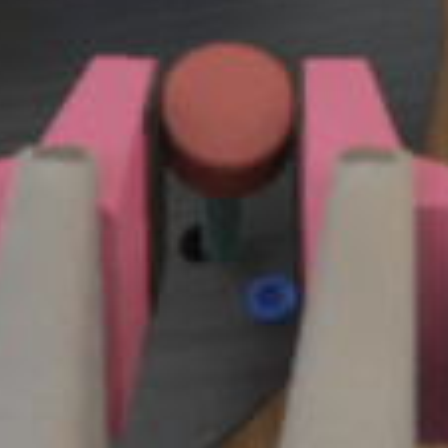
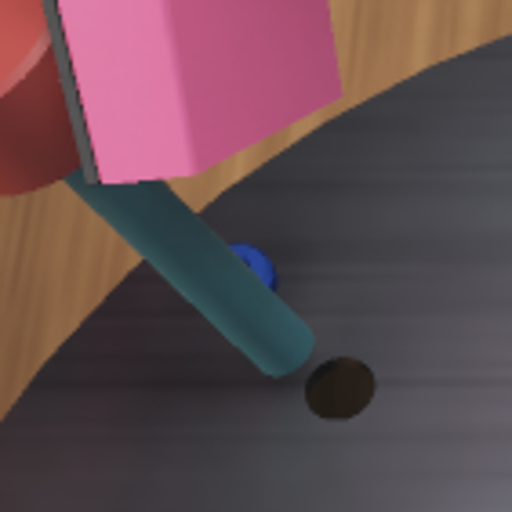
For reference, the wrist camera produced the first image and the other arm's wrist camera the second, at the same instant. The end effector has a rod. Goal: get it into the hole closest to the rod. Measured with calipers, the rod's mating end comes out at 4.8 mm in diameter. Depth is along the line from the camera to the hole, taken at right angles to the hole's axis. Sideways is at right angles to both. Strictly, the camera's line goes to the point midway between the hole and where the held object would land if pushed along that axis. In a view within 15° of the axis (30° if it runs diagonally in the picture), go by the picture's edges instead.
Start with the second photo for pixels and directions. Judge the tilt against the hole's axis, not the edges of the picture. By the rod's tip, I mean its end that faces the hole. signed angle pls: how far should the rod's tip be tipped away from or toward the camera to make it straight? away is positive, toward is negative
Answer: +12°
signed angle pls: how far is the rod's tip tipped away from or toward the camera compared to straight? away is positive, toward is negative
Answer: -12°
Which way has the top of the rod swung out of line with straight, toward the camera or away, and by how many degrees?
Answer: Away from the camera, 12°
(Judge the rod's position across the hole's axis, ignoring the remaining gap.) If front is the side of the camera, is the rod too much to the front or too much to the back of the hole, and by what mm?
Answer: Too much to the back, 3.5 mm.
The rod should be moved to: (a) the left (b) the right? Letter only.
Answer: b
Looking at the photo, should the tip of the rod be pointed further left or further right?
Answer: It should be pointed further left.
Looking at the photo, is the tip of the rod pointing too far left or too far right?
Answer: It's pointing too far right.
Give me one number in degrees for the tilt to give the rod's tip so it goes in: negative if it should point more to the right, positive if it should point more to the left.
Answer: +12°
